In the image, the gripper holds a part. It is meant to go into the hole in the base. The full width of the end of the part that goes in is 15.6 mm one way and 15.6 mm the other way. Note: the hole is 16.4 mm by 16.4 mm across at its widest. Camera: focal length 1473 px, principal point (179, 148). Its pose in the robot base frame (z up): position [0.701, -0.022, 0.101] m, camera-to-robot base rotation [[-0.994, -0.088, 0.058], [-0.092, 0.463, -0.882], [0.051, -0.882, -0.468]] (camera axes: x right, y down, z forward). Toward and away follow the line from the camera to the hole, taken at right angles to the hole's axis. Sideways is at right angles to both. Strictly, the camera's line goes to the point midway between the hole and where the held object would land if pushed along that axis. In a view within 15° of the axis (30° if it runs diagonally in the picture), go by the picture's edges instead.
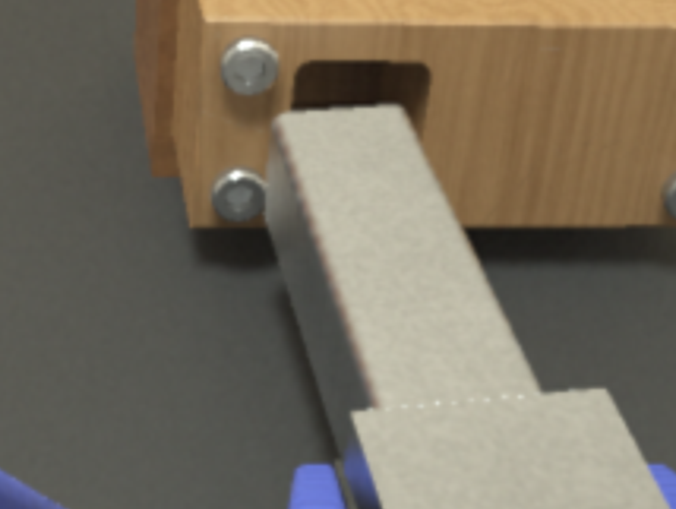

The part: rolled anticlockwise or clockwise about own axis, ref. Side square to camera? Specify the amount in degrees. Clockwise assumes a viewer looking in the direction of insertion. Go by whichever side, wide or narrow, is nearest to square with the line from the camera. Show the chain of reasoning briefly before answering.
Across its tip, its midline runs from (267, 171) to (401, 161)
Square to the camera, that would run from (270, 191) to (399, 141)
So it's rolled about 22° clockwise
Answer: 22 deg clockwise

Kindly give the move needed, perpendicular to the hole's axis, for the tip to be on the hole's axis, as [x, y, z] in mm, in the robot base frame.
[-4.4, -0.8, 0.5]

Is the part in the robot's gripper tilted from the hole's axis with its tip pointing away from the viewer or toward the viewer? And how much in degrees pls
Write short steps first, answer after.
Tip at (334, 166)
30 mm back along its center line: (406, 347)
If it were straight, that would be at (391, 318)
The difference has a component of 34.5 px away from the viewer
At about 8.37 px/mm, that's 34.5 / 8.37 = 4.1 mm
Its back end leans asin(4.1 / 30) = 8° that way, so its tip points toward the viewer
Answer: 8 deg toward

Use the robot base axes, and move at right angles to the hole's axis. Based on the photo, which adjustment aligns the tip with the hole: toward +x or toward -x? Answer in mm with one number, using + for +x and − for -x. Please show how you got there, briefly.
Move to the right ≈ 4.3 mm, along [-0.89, -0.16, 0.42]
Move away from the viewer ≈ 1.5 mm, along [-0.42, -0.08, -0.91]
x: 4.3 × -0.89 + 1.5 × -0.42 = -4.5 mm
Answer: -4.5

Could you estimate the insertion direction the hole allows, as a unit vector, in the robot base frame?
[0.18, -0.98, 0.00]

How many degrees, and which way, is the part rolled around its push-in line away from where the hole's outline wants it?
3° counterclockwise.

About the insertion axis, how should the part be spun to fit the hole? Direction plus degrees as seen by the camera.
CW 3°

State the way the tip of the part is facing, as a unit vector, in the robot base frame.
[0.24, -0.96, 0.12]
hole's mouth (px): (357, 123)
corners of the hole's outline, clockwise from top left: (295, 59), (433, 61), (416, 183), (283, 183)
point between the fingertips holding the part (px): (478, 486)
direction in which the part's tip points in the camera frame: [-0.15, -0.57, 0.81]
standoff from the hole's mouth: 9.8 mm
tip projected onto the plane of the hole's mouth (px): (319, 126)
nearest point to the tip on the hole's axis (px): (374, 162)
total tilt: 8 deg
